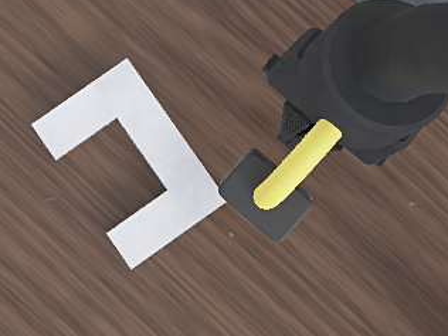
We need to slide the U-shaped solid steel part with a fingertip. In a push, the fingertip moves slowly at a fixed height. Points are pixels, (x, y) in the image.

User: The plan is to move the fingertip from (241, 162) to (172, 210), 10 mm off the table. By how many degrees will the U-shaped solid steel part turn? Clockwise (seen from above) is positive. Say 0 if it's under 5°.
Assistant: 27
